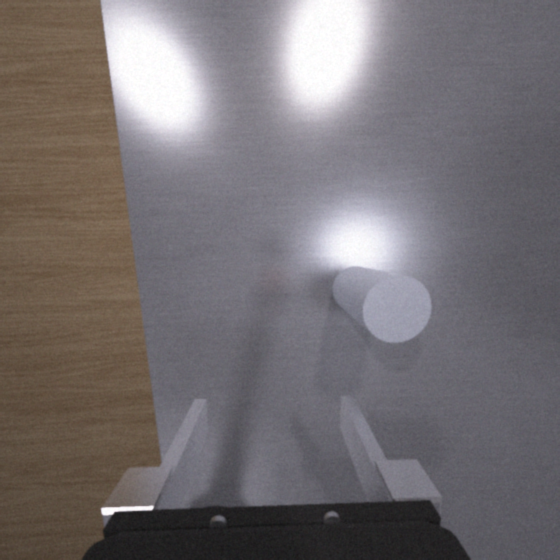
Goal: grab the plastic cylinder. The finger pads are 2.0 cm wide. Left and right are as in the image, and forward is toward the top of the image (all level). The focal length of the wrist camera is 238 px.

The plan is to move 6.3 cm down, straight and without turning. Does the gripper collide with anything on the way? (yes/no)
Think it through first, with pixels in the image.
Path of the gripper's tip: (274, 412) to (273, 361)
Height above the table: 12.0 cm to 5.7 cm
Nothing is in the way.
Answer: no
